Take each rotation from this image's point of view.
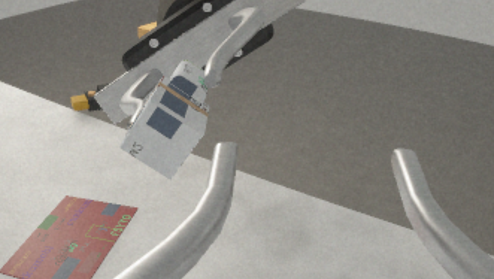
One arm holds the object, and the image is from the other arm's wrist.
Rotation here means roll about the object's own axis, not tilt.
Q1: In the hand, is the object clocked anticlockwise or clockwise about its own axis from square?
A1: Anticlockwise

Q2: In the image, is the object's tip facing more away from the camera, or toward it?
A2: Toward

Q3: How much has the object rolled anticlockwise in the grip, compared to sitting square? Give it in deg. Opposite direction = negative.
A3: 21
